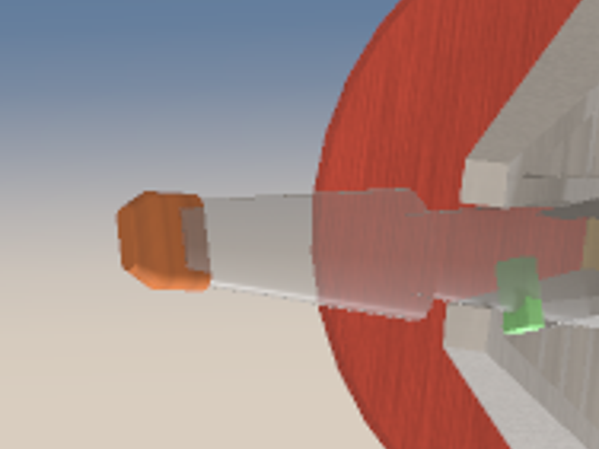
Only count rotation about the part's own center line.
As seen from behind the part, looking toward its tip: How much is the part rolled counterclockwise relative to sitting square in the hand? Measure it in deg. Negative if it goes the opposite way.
-18
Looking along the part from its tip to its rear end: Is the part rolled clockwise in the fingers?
No
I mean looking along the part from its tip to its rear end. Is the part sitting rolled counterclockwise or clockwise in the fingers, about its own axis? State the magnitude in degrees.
Counterclockwise, 18°
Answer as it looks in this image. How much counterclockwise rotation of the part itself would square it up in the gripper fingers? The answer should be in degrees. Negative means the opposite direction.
-18
